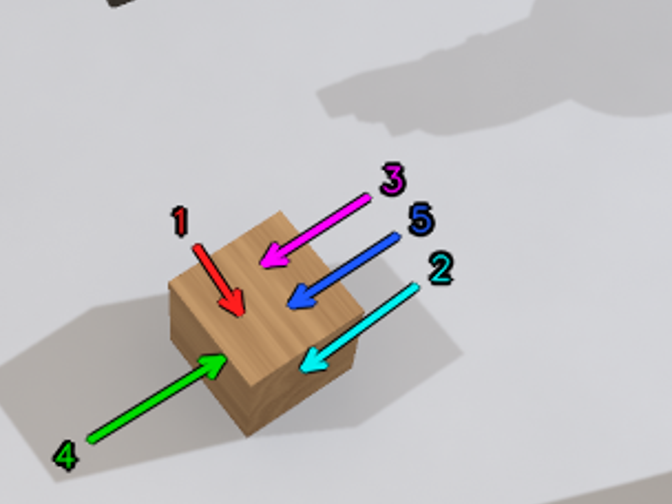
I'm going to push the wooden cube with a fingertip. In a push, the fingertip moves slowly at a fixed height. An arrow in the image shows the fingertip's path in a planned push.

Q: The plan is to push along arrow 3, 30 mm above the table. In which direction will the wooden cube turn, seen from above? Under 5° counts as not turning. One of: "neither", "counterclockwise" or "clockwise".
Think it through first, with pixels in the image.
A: The push goes from [367, 197] to [265, 263].
In the image, it goes mostly left.
The center of mass is at [263, 326]. Projected to the push's height, it's at [264, 316].
The push's line passes above the center of mass.
Pushing left, above the center of mass, turns it counterclockwise.
Answer: counterclockwise
